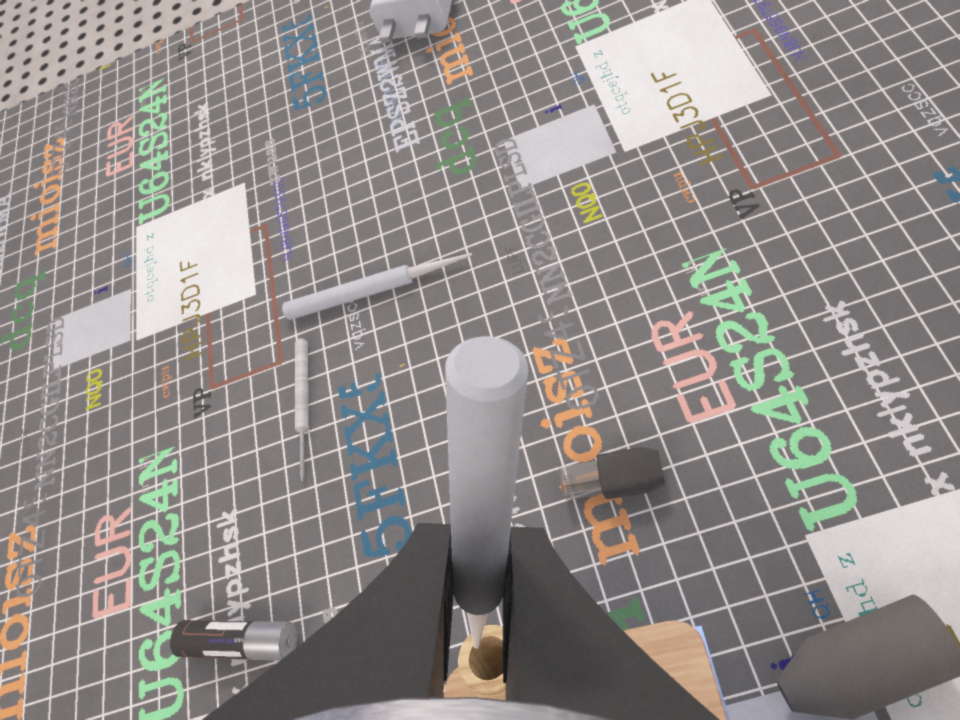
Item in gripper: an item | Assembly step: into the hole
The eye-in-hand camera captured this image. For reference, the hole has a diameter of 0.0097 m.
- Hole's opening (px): [488, 657]
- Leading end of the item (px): [476, 646]
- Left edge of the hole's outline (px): [468, 659]
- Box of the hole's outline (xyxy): [468, 636, 509, 680]
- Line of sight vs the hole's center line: 24°
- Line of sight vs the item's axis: 17°
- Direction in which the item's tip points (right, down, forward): [-0.02, 0.63, 0.78]
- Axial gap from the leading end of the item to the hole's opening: 9 mm
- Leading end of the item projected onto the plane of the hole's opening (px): [488, 659]
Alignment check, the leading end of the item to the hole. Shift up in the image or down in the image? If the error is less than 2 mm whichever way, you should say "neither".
neither
